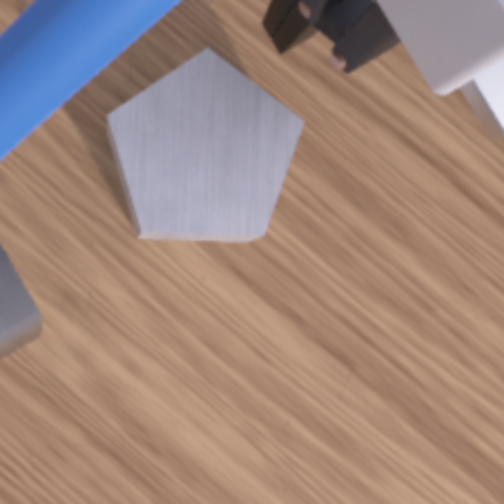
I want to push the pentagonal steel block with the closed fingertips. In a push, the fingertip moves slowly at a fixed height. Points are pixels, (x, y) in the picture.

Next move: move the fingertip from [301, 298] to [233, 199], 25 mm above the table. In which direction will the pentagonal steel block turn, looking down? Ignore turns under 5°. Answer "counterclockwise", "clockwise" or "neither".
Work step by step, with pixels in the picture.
In the picture, it goes mostly up.
The center of mass is at [199, 158]. Projected to the push's height, it's at [202, 153].
The push's line passes through the center of mass.
Pushing up, through the center of mass, slides it with almost no turn.
Answer: neither
